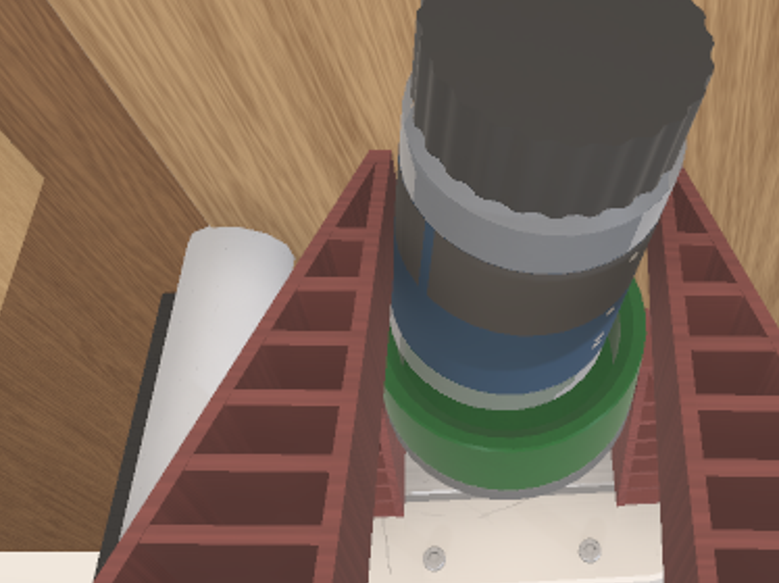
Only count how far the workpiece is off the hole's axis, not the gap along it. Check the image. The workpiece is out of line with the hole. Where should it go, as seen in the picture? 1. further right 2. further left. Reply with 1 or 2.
1

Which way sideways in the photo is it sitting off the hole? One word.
left

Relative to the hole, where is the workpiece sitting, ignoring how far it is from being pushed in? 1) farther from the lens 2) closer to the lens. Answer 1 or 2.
2

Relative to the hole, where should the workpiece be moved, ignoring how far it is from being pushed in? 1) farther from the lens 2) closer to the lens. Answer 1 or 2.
1

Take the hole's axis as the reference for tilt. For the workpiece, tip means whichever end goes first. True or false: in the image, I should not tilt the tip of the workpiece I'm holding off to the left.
True

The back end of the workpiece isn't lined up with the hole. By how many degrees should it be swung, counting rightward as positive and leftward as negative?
-7°

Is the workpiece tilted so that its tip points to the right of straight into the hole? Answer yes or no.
no
